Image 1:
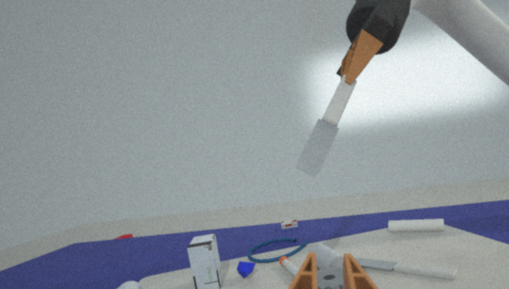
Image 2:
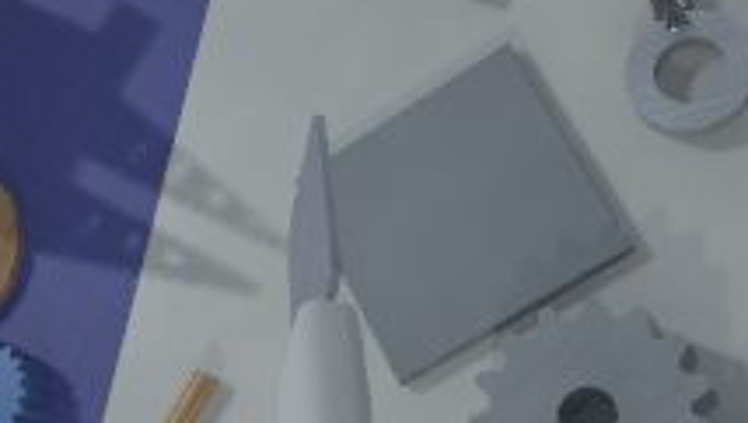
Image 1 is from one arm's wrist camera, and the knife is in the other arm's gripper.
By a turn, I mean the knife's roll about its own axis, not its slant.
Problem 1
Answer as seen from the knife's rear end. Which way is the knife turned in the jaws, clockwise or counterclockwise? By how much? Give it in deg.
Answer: clockwise, 9°
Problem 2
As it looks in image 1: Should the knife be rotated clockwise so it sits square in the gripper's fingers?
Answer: yes
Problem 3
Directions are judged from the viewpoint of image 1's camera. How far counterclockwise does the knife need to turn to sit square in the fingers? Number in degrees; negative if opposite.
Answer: -9
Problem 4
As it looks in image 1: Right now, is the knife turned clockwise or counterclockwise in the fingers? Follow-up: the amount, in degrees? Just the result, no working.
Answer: counterclockwise, 9°
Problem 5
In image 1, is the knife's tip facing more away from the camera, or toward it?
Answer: toward
